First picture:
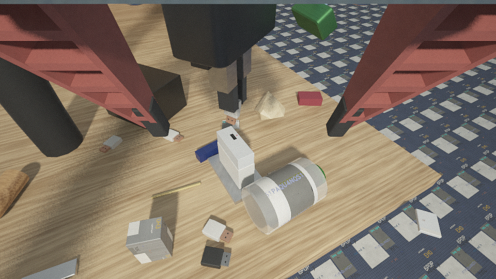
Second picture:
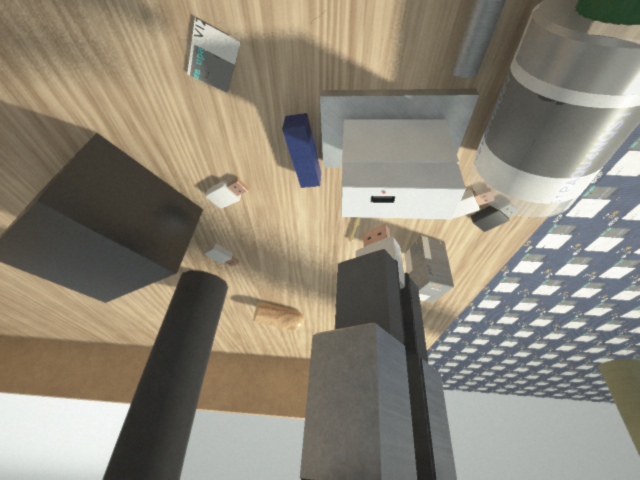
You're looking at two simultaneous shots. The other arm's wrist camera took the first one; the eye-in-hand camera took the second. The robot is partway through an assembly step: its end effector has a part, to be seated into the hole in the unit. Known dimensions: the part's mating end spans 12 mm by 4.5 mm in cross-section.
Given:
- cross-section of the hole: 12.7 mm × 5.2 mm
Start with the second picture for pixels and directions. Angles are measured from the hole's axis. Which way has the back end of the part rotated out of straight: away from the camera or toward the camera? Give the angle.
Toward the camera, 10°

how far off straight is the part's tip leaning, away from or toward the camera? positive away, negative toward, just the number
+10°

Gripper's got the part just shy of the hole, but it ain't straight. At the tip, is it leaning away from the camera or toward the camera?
Away

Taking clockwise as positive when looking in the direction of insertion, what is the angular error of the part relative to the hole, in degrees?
-33°

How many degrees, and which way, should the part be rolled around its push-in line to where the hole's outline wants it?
33° clockwise.

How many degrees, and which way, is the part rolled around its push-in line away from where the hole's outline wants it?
33° counterclockwise.

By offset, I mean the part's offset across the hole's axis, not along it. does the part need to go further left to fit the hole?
no

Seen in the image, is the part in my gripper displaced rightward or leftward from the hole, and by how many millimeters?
Leftward, 4 mm
